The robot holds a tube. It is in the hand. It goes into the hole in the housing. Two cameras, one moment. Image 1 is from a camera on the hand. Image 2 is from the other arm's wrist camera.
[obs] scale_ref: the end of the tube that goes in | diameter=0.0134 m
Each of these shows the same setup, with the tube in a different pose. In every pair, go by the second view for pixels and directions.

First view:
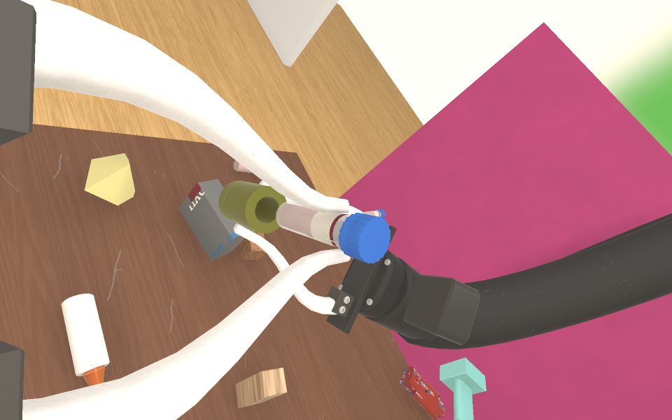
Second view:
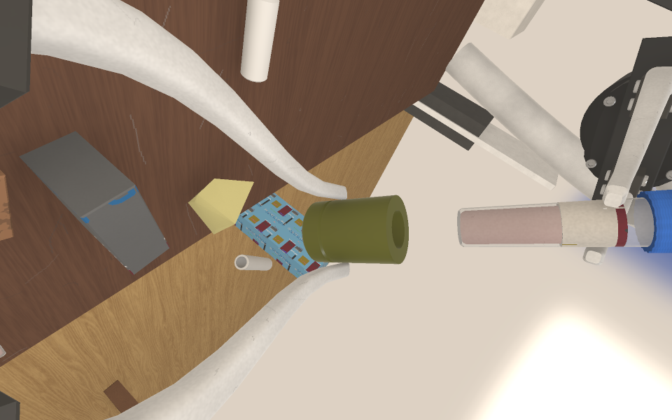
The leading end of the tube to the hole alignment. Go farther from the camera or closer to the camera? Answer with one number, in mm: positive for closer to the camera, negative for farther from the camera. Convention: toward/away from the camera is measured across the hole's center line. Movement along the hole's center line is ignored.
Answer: 1.7

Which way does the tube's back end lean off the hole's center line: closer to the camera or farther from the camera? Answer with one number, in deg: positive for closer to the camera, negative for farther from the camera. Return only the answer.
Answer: -1

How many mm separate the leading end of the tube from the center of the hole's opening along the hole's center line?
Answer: 21.3 mm

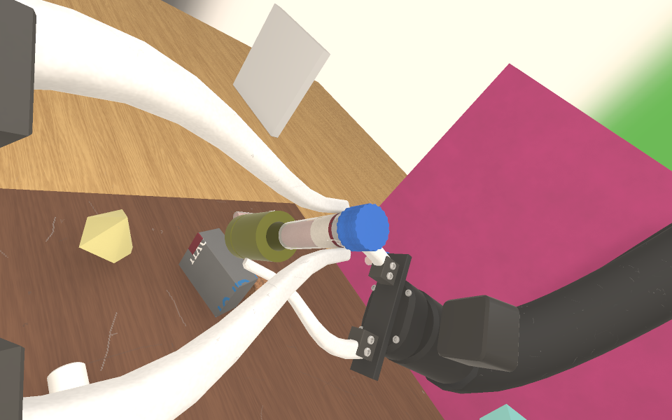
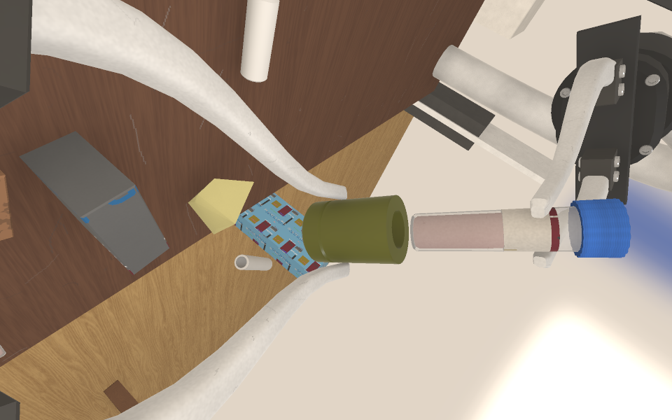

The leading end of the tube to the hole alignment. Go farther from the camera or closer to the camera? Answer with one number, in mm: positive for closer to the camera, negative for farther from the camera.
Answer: -1.8

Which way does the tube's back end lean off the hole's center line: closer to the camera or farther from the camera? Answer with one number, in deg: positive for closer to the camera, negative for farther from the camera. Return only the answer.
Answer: -5

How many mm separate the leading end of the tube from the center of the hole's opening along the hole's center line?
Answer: 6.2 mm

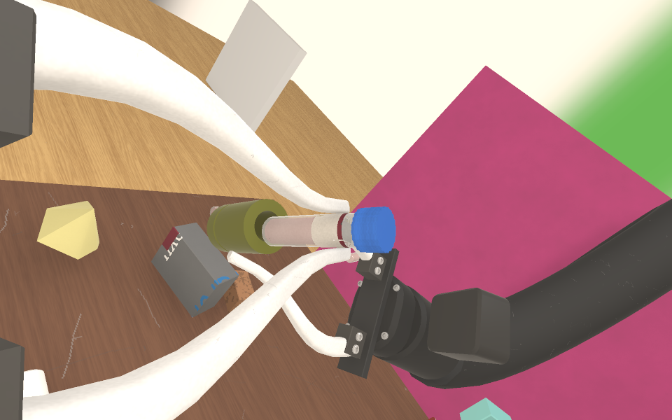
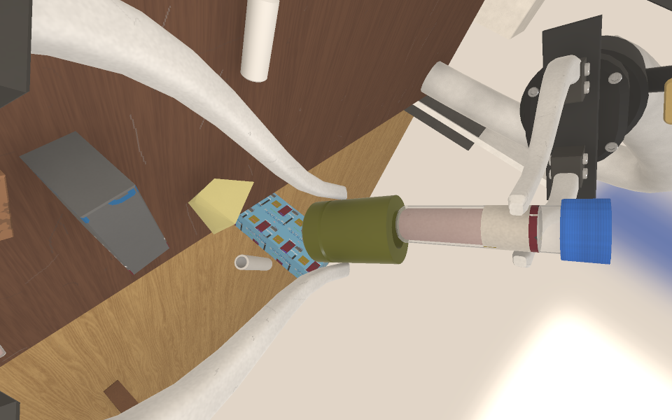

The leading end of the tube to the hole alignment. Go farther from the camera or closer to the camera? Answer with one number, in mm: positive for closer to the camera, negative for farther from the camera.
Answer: -1.4

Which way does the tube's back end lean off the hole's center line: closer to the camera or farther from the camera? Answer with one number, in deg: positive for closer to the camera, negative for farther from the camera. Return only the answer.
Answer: 8

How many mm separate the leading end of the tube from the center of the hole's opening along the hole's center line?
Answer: 2.3 mm
